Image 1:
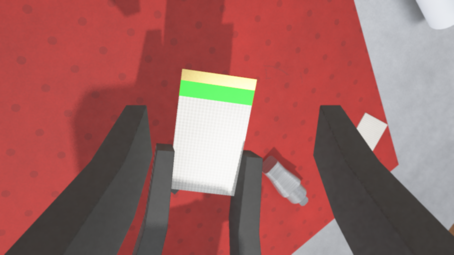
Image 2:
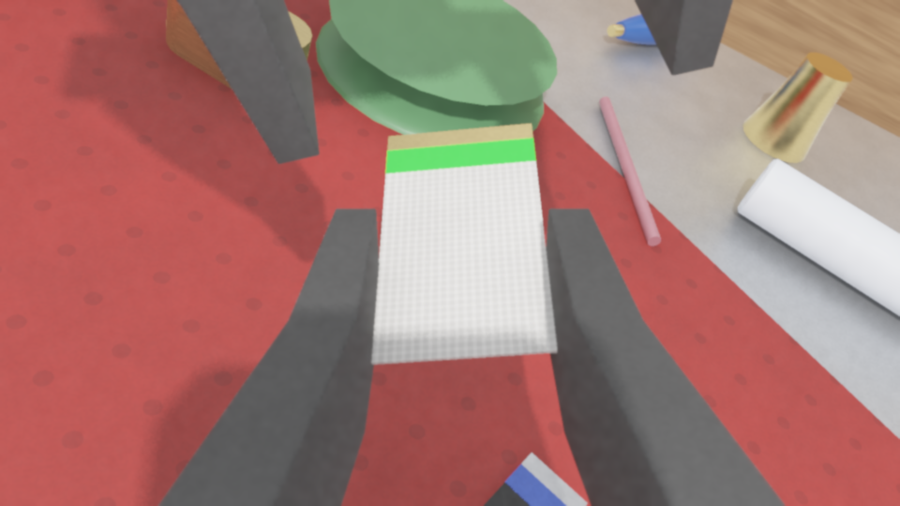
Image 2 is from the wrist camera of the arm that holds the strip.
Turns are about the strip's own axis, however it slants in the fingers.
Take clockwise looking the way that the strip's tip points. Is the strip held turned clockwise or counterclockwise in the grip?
counterclockwise
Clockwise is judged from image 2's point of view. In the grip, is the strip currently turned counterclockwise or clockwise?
counterclockwise
